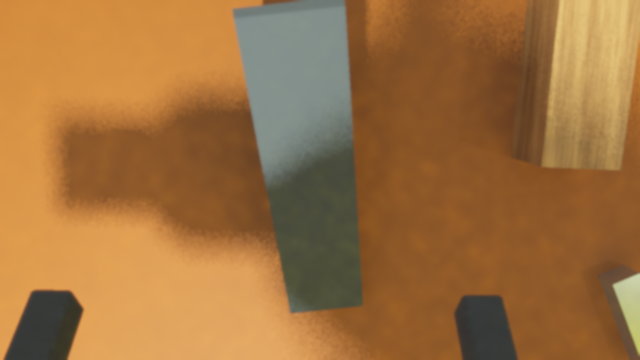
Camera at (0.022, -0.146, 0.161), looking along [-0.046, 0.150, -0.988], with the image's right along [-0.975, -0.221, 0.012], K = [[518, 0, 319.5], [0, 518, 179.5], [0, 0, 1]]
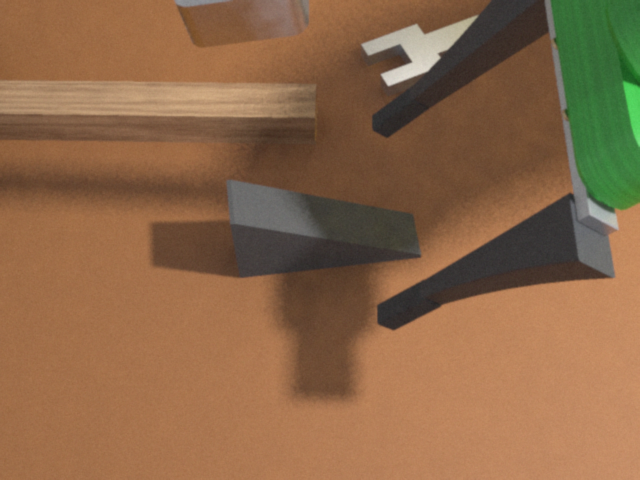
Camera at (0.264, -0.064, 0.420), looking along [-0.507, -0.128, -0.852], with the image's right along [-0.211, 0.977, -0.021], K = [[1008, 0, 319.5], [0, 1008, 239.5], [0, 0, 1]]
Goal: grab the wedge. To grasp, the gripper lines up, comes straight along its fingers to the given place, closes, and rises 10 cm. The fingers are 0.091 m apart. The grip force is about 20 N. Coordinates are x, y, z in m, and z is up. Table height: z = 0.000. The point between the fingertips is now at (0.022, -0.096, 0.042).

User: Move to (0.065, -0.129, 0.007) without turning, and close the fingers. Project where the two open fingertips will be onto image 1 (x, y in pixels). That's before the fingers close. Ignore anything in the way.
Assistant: (4, 119) and (314, 124)

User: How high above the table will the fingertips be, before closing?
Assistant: 0.007 m

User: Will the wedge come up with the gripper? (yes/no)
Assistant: no

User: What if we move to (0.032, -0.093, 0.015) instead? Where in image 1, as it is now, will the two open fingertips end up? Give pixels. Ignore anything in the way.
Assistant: (83, 264) and (394, 268)
